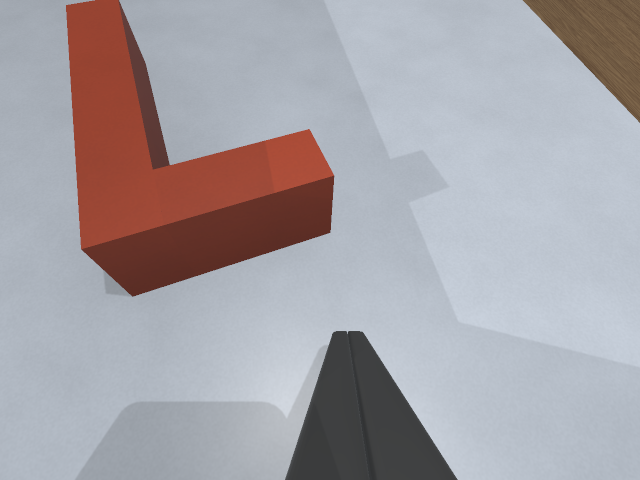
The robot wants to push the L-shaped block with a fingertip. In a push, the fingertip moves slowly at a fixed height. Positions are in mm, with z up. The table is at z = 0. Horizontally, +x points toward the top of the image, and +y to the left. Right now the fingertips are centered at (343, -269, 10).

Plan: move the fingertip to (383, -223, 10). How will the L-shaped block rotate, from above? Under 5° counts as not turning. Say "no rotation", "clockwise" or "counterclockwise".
no rotation

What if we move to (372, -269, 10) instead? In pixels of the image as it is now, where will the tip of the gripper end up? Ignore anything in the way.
(343, 241)

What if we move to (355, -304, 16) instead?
(487, 287)

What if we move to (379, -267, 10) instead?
(337, 221)
